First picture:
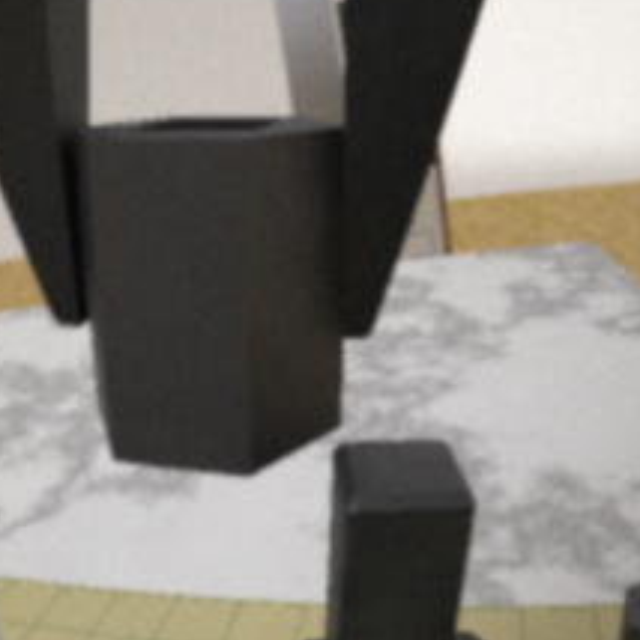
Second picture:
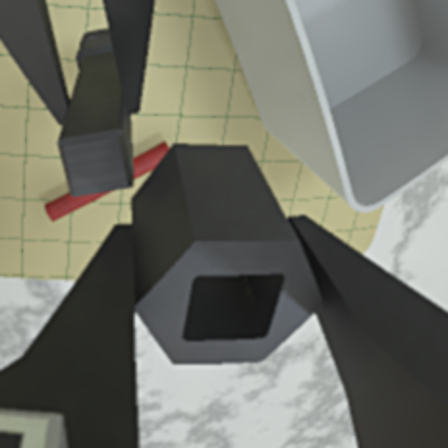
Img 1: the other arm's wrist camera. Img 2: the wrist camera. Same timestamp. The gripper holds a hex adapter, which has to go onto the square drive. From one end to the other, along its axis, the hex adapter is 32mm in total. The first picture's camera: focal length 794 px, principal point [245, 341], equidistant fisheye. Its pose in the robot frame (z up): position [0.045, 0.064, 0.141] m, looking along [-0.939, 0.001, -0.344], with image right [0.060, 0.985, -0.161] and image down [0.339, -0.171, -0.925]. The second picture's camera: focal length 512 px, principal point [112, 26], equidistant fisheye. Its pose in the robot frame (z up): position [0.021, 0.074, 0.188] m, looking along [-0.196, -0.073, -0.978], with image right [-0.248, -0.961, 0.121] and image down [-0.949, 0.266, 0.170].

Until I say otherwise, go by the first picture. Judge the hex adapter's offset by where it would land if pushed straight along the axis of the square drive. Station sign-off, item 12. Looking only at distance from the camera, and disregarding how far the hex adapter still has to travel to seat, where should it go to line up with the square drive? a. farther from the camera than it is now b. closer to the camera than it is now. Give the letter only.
b
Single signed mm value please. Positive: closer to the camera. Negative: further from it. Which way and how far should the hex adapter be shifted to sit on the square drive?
9.6
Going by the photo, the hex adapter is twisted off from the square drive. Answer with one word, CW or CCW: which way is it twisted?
CW
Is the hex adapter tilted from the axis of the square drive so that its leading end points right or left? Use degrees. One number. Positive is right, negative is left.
0
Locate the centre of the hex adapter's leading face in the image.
[214, 417]
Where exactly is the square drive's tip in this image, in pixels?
[402, 464]
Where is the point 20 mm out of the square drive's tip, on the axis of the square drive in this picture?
[414, 267]
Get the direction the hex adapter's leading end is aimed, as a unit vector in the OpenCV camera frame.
[0.02, 0.94, 0.35]
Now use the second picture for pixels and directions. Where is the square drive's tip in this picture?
[95, 167]
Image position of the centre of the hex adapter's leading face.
[202, 200]
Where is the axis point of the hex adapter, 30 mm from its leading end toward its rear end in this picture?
[230, 302]
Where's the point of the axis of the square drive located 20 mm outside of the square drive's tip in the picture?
[89, 225]
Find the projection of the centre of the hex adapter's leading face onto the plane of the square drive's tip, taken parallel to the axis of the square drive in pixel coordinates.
[202, 199]
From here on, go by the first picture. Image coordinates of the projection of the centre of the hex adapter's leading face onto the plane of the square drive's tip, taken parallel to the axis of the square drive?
[214, 419]
